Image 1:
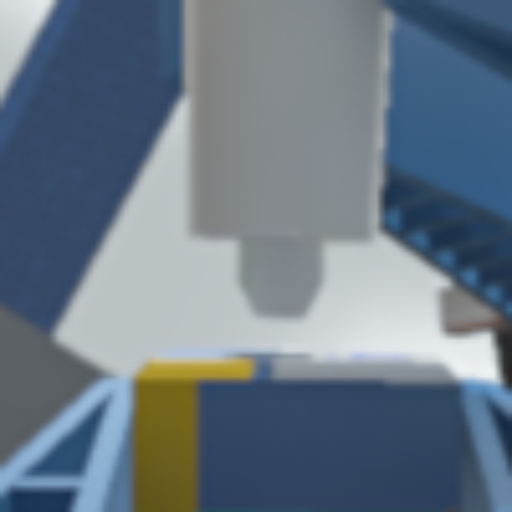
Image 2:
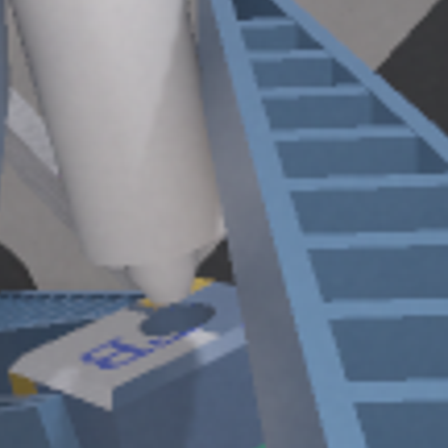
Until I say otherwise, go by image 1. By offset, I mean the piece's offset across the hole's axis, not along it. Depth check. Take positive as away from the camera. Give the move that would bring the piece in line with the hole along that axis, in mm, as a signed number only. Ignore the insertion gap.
-1
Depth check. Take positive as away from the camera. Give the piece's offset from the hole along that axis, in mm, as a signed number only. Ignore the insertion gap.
+1
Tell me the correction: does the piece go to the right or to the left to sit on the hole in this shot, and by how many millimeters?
To the left, 1 millimeter
